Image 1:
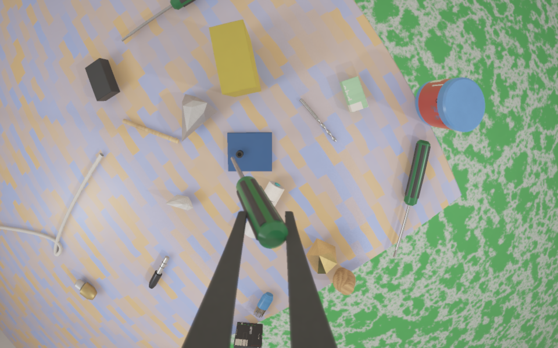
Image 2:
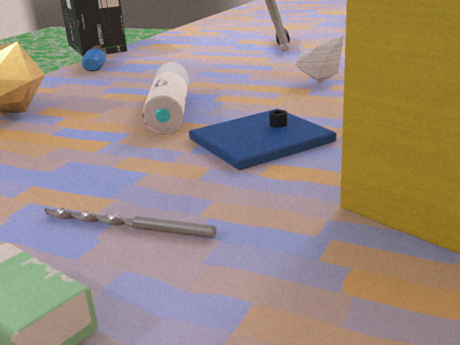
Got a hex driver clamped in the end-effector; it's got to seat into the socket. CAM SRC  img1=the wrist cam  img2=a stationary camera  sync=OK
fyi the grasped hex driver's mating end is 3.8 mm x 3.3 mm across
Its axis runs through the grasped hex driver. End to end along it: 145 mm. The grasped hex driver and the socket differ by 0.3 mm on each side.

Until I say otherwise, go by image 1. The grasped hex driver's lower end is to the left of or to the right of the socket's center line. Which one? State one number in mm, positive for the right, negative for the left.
-3.2
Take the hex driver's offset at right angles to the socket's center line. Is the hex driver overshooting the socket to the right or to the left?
left
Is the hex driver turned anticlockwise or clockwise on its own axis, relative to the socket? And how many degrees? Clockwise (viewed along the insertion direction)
Unclear from this view: probably between 7 deg clockwise and 35 deg anticlockwise. A closer look or another angle would help.
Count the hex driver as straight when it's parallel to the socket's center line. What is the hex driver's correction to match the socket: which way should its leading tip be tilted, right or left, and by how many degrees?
Right, 16 degrees
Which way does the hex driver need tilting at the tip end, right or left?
Right
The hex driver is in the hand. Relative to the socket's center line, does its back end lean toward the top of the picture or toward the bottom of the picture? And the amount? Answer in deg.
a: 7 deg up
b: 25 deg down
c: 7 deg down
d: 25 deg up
c
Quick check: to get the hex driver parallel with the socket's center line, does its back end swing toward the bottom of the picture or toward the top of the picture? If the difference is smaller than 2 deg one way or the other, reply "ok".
up
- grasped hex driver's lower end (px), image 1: [232, 158]
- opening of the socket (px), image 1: [239, 154]
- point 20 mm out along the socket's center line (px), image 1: [237, 157]
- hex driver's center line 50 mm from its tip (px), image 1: [241, 176]
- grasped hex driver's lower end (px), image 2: [284, 43]
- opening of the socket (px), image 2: [278, 112]
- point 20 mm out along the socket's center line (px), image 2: [277, 66]
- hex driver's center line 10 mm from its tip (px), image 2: [276, 19]
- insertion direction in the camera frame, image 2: [0.06, 0.91, 0.42]
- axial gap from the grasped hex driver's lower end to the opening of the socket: 29.1 mm
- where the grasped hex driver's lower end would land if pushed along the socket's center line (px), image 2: [285, 111]
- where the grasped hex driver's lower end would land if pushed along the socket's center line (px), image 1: [236, 153]
